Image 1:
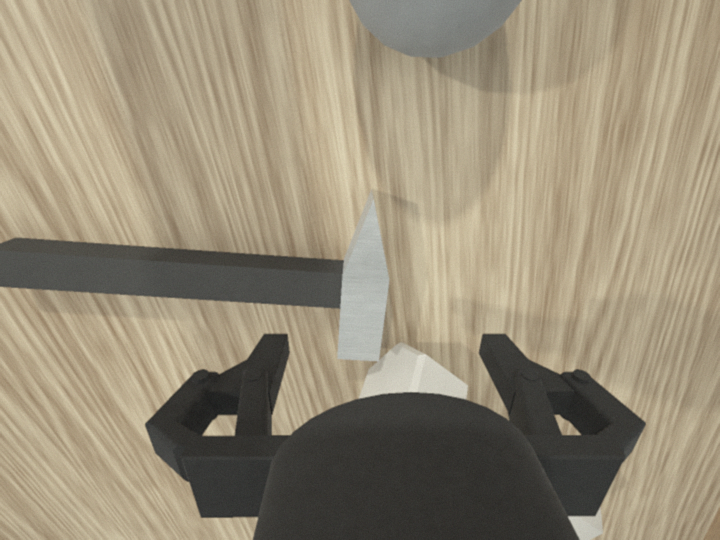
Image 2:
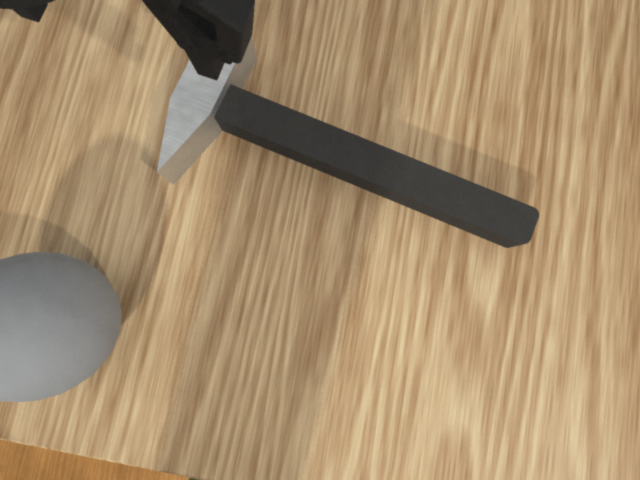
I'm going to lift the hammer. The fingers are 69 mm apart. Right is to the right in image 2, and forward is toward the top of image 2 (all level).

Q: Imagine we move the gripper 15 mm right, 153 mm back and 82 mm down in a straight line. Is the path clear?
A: No
